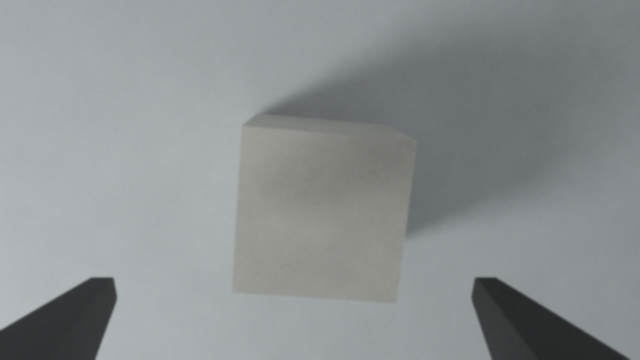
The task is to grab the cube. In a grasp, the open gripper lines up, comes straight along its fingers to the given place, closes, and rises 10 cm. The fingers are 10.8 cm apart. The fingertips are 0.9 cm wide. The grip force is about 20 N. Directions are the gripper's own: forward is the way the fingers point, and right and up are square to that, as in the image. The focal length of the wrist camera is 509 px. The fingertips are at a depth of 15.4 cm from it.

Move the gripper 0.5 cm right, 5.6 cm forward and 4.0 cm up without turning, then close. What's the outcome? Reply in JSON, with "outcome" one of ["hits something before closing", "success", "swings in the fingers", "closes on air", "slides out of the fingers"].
{"outcome": "slides out of the fingers"}
